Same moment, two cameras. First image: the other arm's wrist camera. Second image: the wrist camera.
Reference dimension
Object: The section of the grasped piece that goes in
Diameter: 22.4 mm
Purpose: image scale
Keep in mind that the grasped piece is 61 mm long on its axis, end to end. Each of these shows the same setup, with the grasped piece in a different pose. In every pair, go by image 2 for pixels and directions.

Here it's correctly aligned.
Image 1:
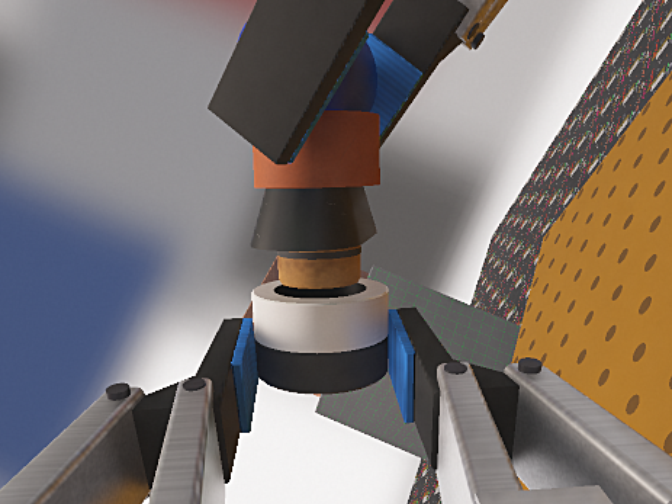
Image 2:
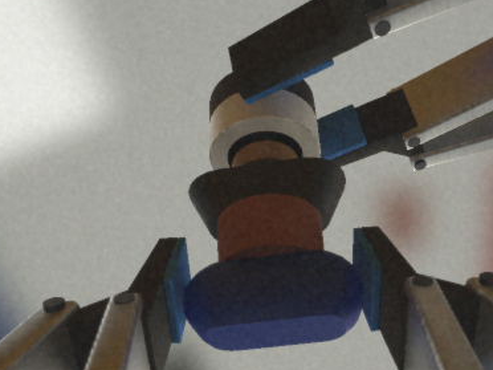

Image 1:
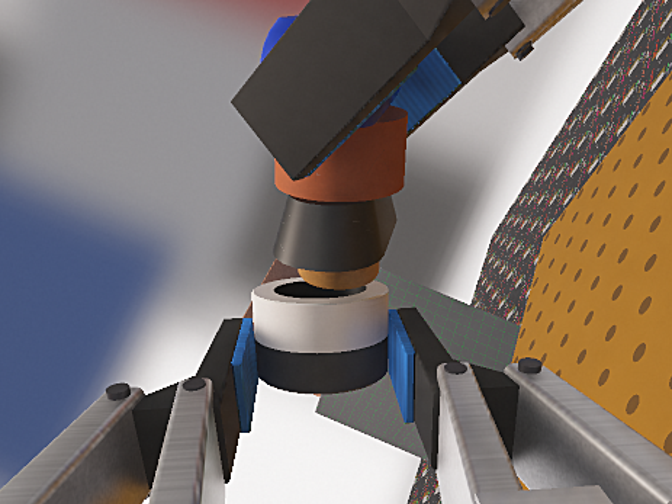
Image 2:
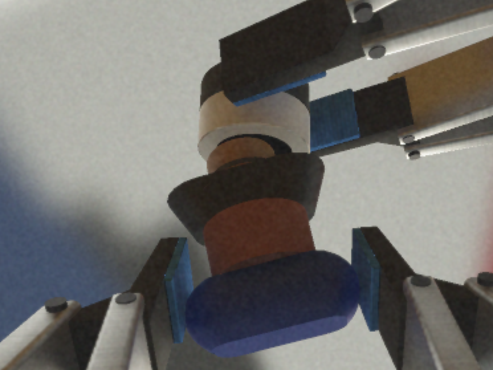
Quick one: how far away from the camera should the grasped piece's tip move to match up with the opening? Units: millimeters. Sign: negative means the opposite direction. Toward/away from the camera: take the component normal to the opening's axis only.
4
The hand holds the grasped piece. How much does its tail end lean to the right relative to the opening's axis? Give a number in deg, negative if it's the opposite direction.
13

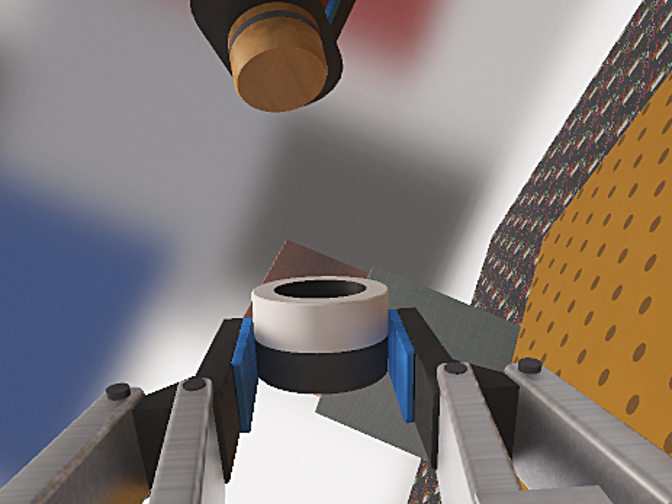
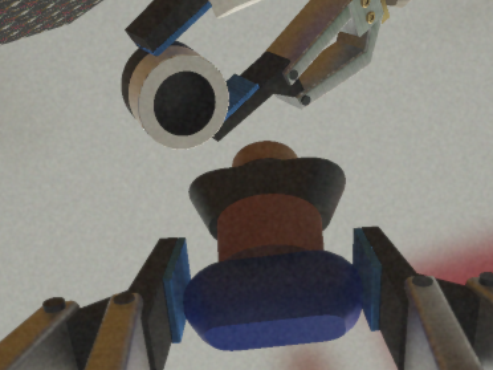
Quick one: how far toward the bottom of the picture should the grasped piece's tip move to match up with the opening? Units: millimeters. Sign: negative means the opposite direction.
-4
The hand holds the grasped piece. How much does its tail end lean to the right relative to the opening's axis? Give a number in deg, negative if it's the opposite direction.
-23

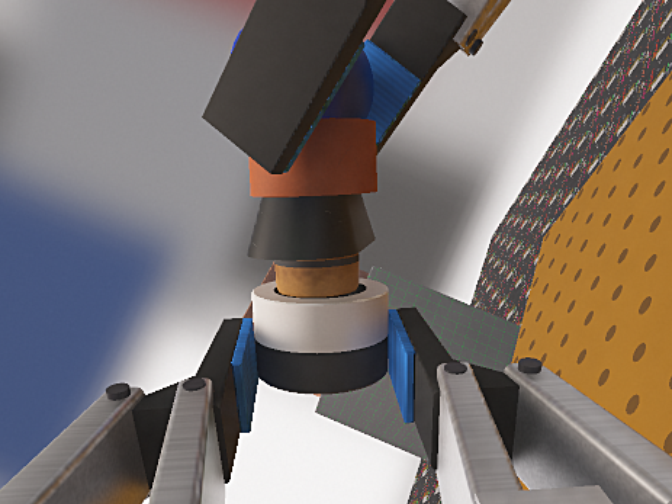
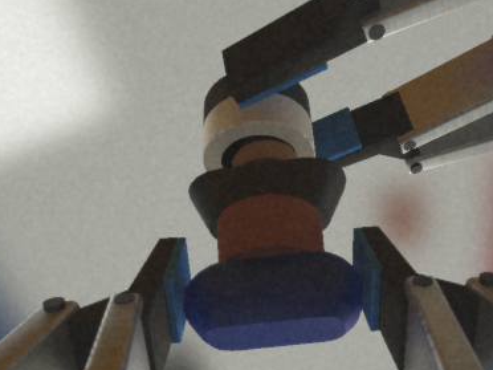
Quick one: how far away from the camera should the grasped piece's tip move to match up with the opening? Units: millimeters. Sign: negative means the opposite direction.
0
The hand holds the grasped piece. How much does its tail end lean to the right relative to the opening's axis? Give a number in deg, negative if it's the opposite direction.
0

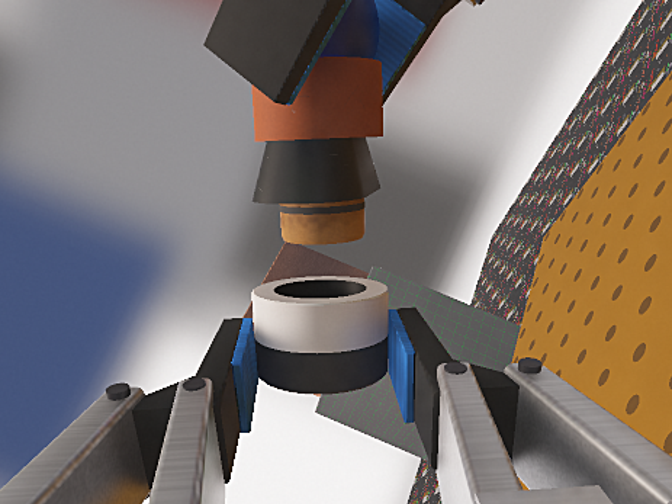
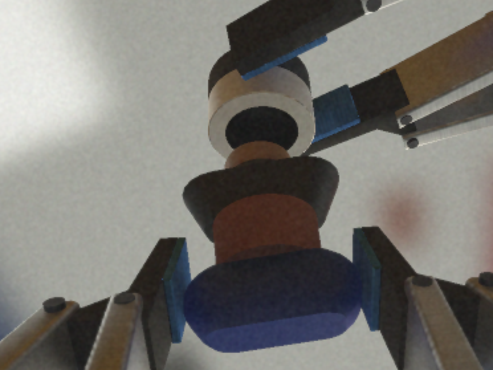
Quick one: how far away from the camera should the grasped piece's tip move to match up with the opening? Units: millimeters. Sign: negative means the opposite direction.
1
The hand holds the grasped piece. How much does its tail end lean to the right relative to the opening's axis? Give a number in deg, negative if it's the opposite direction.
3

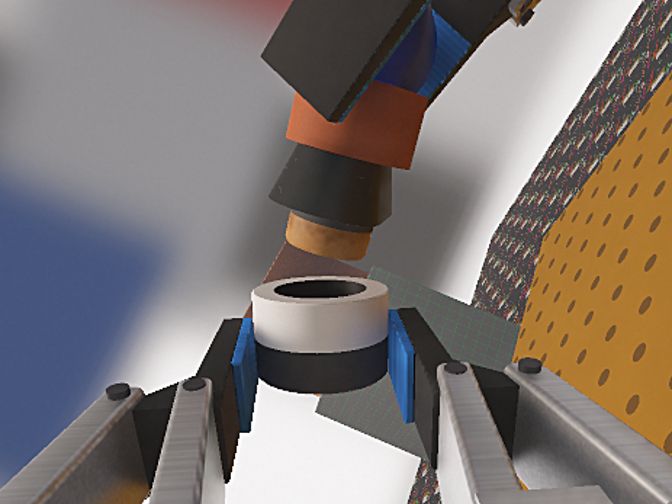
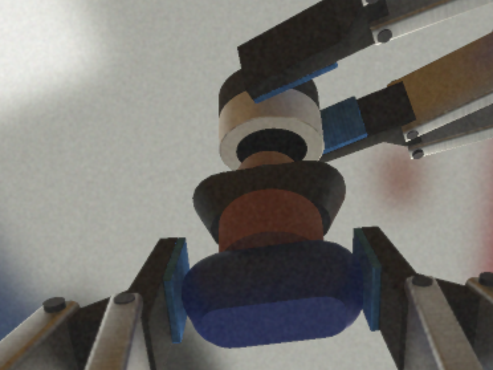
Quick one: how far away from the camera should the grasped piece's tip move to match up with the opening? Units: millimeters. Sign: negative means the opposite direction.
1
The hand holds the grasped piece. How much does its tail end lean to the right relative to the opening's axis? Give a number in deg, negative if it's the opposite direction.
-1
